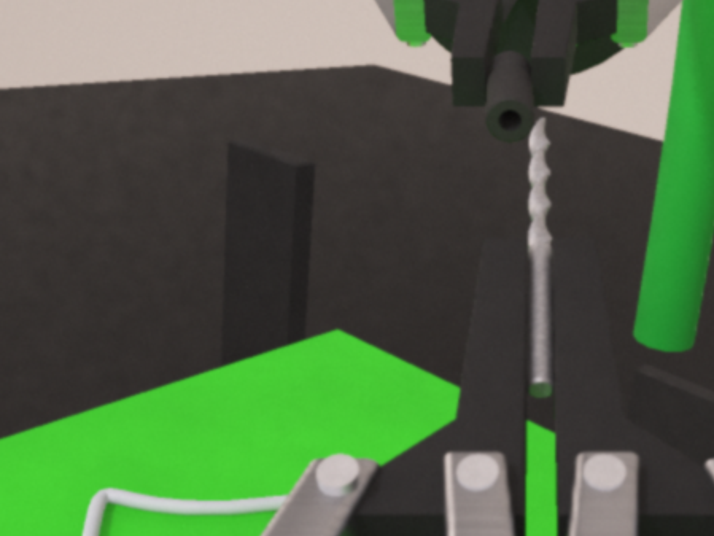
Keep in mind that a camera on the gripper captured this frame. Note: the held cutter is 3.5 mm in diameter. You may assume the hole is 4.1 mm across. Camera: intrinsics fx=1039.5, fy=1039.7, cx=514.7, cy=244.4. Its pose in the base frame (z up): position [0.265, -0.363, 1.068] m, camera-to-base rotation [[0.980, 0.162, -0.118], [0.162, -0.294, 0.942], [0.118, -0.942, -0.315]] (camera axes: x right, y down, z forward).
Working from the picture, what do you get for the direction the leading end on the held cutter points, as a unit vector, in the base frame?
[-0.18, 0.93, 0.33]
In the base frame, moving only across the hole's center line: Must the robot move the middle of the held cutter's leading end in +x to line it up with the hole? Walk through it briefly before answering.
Move right ≈ -5.1 mm, along [0.97, 0.16, 0.16]
Move away from the camera ≈ 0.3 mm, along [0.13, 0.23, -0.97]
x: -5.1 × 0.97 + 0.3 × 0.13 = -4.9 mm
So: No
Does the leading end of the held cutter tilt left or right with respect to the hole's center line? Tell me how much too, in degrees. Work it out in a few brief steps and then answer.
Leading end at (539, 125)
50 mm back along its center line: (540, 318)
If it were straight, that would be at (551, 279)
The difference has a component of 12.1 px left
At about 7.53 px/mm, that's 12.1 / 7.53 = 1.6 mm
Its rear end leans asin(1.6 / 50) = 2° that way, so its leading end points right
So: 2° right
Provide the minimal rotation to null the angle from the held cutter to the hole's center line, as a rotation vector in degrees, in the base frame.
[-7, -2, 1]
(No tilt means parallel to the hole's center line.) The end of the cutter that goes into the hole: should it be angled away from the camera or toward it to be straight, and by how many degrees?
Away from the camera, 7°
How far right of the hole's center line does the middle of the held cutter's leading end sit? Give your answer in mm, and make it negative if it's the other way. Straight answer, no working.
5.1
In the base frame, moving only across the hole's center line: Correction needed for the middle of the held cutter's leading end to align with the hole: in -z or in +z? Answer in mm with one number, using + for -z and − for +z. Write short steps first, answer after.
Move right ≈ -5.1 mm, along [0.97, 0.16, 0.16]
Move away from the camera ≈ 0.3 mm, along [0.13, 0.23, -0.97]
z: -5.1 × 0.16 + 0.3 × -0.97 = -1.1 mm
So: 1.1
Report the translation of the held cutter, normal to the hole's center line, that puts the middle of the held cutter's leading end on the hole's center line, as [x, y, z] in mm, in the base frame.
[-4.9, -0.8, -1.1]
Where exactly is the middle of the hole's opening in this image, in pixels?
(510, 120)
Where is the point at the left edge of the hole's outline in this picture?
(498, 121)
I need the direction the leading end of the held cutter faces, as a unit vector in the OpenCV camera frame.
[0.02, -0.61, 0.79]
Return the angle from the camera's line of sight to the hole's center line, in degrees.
23
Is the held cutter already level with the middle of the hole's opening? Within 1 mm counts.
No
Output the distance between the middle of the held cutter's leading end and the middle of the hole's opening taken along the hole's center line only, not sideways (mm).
3.5
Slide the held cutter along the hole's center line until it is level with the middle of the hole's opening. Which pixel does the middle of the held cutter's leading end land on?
(539, 117)
